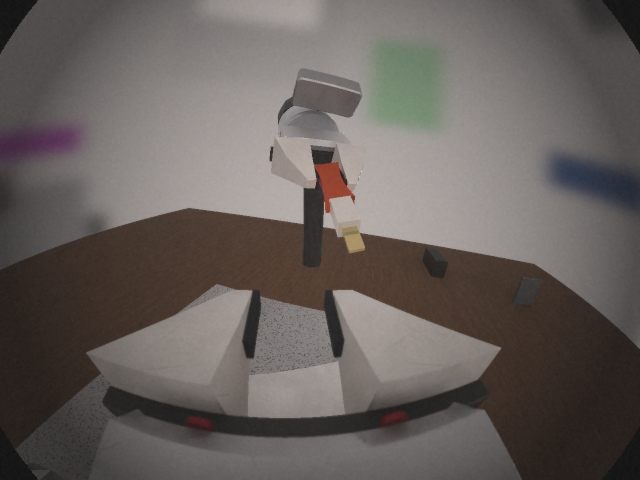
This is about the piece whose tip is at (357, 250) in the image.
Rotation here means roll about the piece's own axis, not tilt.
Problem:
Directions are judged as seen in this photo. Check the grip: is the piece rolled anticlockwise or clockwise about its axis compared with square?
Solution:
anticlockwise
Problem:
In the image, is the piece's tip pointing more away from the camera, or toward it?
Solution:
toward
